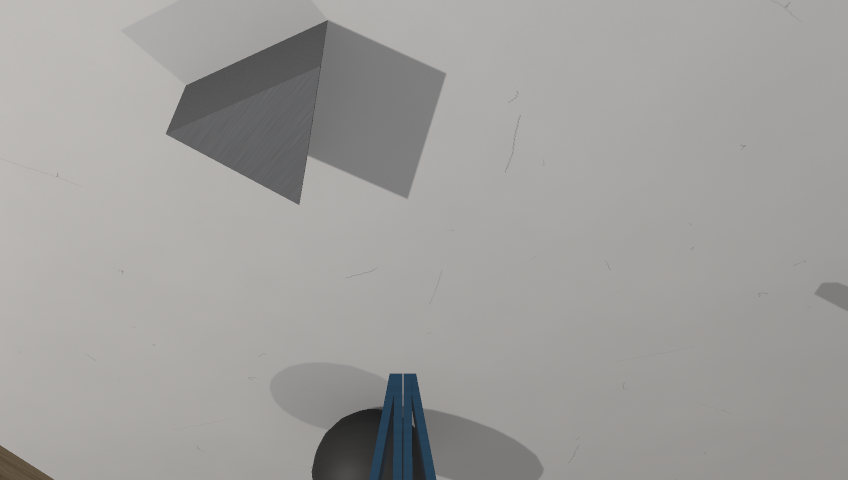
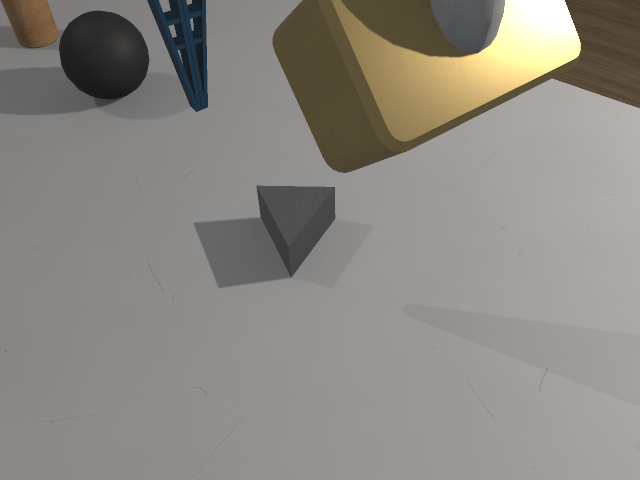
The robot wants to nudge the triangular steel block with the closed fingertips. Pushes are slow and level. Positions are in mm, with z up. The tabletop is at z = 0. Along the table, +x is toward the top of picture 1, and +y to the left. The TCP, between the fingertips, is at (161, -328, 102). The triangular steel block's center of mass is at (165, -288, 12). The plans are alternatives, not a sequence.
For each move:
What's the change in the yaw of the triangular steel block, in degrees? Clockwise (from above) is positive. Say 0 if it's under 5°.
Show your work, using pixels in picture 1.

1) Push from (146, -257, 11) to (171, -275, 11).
Center of mass: (267, 114)
Path: (182, 161) to (219, 93)
Looking along the push, its line passes 15 mm left of the center of mass.
Pushing on the left turns it clockwise.
Answer: 32

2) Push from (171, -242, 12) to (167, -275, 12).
Center of mass: (267, 114)
Path: (104, 97) to (221, 108)
The line of the push goes through the center of mass.
That leaves almost no lever to turn it.
Answer: 0
